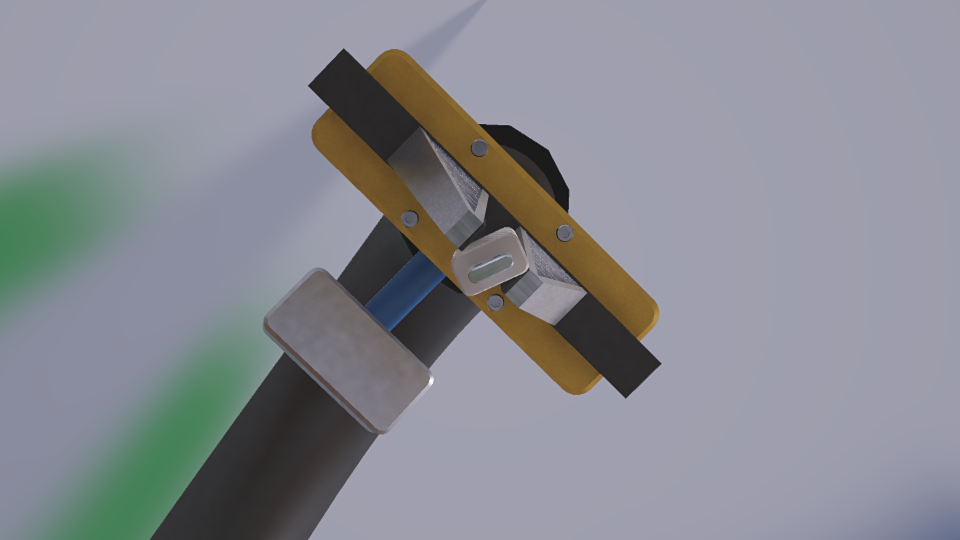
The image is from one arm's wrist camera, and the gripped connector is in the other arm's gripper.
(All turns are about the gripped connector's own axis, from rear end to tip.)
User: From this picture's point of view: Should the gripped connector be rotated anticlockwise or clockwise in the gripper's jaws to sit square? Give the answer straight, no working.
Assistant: Anticlockwise
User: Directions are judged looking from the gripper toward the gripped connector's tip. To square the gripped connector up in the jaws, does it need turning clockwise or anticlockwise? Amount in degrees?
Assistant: Clockwise, 21°
